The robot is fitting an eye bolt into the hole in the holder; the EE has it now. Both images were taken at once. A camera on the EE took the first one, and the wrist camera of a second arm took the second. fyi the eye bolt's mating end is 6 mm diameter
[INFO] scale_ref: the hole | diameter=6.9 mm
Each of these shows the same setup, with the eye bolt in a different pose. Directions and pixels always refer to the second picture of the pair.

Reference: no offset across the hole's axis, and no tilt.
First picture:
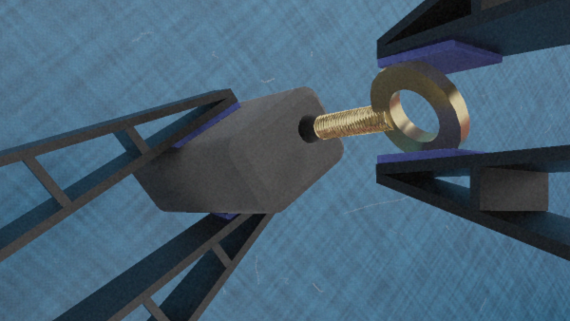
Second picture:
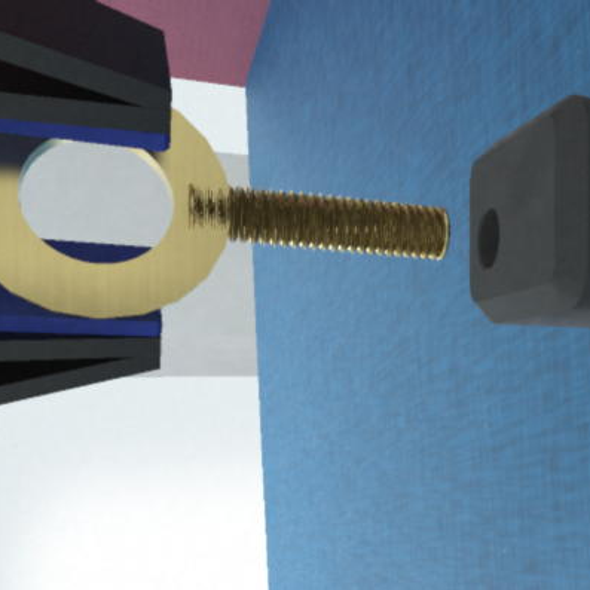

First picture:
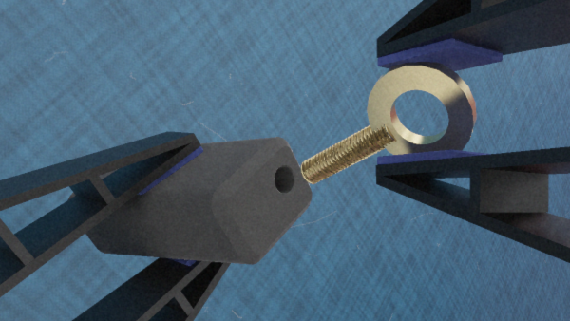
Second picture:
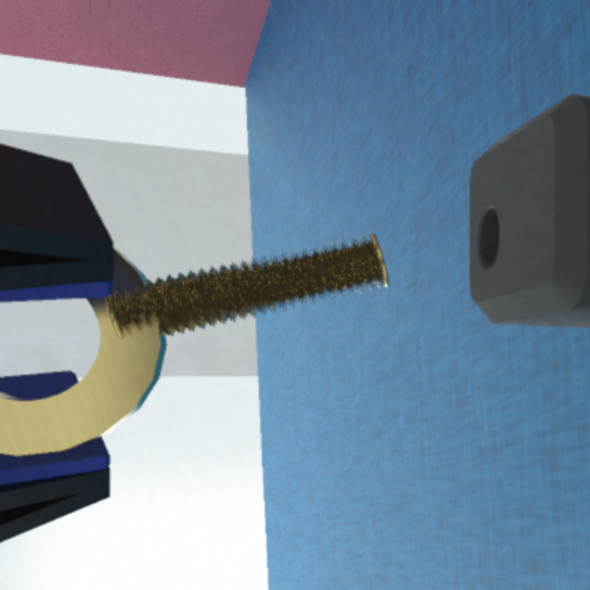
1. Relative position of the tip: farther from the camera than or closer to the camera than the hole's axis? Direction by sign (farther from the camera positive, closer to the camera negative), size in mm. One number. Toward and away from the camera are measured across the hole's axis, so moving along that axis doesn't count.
-3.9
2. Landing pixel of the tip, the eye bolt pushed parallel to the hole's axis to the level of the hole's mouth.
(498, 268)
